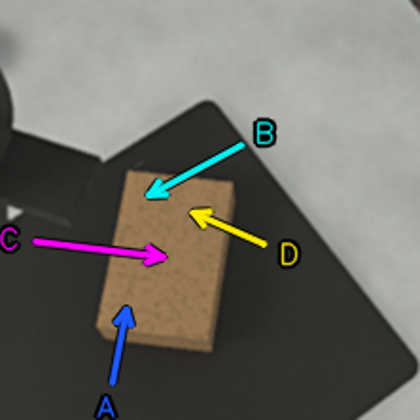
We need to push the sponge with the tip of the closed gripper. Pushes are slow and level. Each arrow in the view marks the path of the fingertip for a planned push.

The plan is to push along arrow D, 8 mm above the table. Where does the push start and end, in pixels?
From (263, 244) to (193, 212)

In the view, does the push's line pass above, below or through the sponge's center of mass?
Above it

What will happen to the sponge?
It slides, and turns counterclockwise by about 30° (seen from above).
